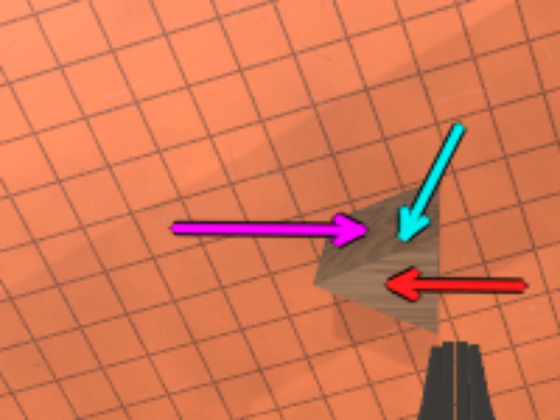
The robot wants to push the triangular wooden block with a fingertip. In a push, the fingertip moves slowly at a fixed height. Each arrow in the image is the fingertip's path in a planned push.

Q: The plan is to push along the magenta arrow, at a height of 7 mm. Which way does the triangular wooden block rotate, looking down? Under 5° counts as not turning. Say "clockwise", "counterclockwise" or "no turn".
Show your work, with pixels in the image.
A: The push goes from (175, 228) to (360, 230).
In the image, it goes mostly right.
The center of mass is at (400, 251). Projected to the push's height, it's at (402, 230).
The push's line passes through the center of mass.
Pushing right, through the center of mass, slides it with almost no turn.
Answer: no turn
